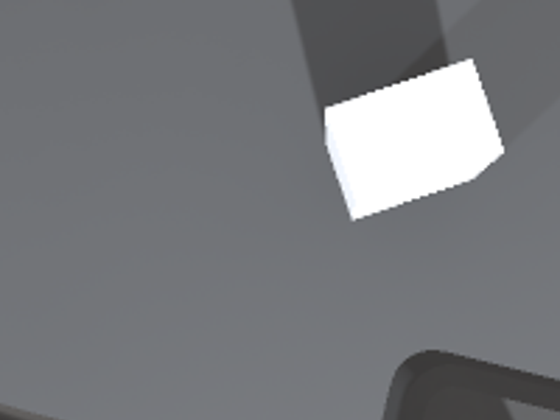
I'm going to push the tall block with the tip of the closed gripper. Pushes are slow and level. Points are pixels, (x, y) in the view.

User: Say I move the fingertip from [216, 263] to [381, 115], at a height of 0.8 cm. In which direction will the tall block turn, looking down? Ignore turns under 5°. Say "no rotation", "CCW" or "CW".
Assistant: CW
